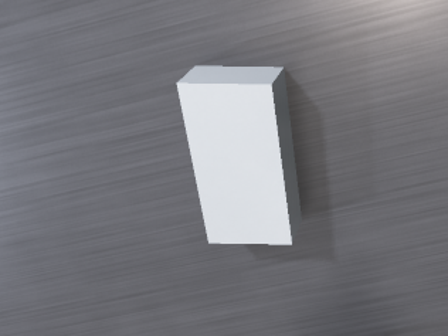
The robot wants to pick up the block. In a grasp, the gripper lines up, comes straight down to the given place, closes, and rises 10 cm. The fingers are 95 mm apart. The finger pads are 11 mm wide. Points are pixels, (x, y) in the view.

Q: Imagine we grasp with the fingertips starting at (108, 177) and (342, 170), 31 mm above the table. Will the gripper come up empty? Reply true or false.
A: true
